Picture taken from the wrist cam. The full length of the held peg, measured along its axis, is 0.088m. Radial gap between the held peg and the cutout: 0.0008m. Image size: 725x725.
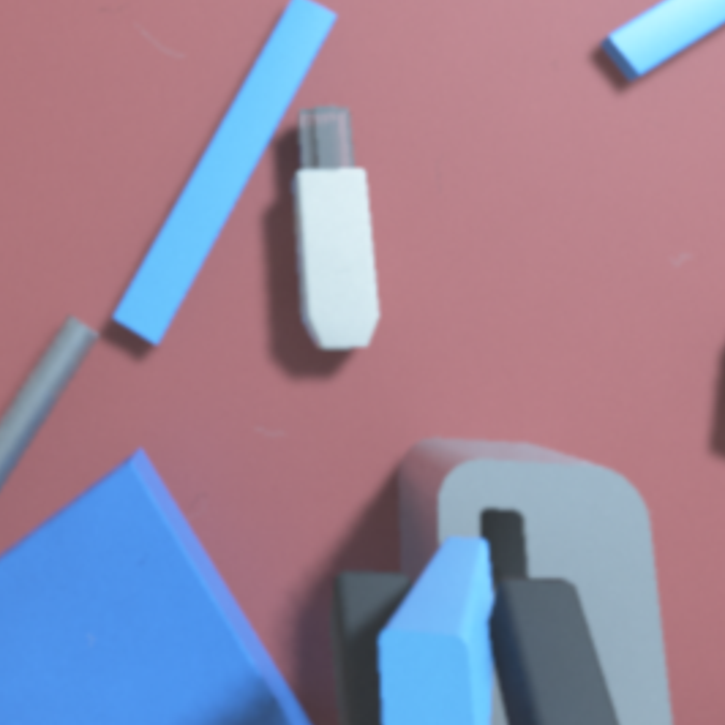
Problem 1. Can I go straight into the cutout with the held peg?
Not yet. Tilt the held peg's tail end 15° right and 6° down in the image, pivoting on its tip. Move the held peg 11.8 mm right. Then guide it straight in.
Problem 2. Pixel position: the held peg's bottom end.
(469, 582)
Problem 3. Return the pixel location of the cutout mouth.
(504, 552)
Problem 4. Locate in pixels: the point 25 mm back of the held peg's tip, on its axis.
(463, 606)
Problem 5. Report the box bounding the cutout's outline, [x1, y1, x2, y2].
[479, 508, 529, 598]
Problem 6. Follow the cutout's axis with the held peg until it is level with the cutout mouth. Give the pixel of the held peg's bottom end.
(434, 549)
